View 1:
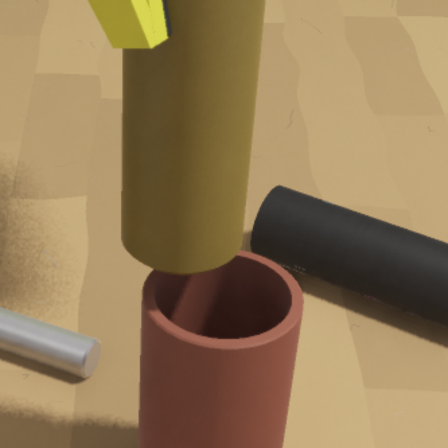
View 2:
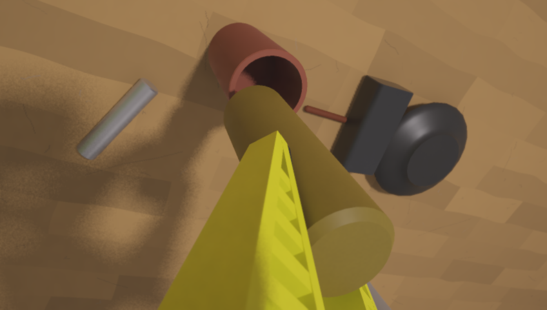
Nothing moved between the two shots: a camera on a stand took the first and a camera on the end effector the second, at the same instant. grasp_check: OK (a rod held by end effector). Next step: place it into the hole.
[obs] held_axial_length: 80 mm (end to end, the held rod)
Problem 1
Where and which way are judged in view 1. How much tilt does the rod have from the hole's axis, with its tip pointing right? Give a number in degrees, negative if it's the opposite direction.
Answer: 0
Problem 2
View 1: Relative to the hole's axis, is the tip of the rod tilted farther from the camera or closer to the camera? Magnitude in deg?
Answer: 0°
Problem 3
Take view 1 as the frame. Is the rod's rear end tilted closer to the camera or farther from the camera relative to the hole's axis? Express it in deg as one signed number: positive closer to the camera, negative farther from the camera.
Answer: 0
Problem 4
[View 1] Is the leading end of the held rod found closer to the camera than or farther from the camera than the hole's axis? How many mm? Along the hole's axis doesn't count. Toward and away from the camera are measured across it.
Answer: 4.9 mm farther
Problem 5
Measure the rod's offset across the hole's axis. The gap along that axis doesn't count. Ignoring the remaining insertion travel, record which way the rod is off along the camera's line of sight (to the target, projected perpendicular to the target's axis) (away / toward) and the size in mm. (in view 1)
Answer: Away, 4.9 mm
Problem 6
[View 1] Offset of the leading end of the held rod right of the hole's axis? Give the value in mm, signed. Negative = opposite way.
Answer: -9.3
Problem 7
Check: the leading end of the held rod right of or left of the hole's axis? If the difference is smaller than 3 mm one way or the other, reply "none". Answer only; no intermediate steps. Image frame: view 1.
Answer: left
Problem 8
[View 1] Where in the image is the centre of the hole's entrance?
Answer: (222, 294)
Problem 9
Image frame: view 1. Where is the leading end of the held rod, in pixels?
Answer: (181, 244)
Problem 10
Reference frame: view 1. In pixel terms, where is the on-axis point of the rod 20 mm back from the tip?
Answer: (185, 160)
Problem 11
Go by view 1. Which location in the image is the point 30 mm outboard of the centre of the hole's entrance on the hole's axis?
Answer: (233, 170)
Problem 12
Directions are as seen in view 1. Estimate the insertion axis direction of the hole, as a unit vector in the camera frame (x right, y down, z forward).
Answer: [-0.02, 0.77, 0.64]
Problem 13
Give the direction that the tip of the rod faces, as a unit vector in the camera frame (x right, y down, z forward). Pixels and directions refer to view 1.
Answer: [-0.02, 0.77, 0.64]
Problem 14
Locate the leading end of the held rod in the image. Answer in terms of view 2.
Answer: (254, 114)
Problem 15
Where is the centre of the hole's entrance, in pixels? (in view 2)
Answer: (269, 90)
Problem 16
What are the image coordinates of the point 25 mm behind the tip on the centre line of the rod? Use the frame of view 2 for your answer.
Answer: (272, 143)
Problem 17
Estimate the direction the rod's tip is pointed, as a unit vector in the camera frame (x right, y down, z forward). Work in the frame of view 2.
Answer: [-0.29, -0.48, 0.83]
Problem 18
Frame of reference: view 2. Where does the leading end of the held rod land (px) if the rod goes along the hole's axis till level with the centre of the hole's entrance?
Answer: (249, 106)
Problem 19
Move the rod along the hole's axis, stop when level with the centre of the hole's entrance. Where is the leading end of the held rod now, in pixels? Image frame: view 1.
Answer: (179, 276)
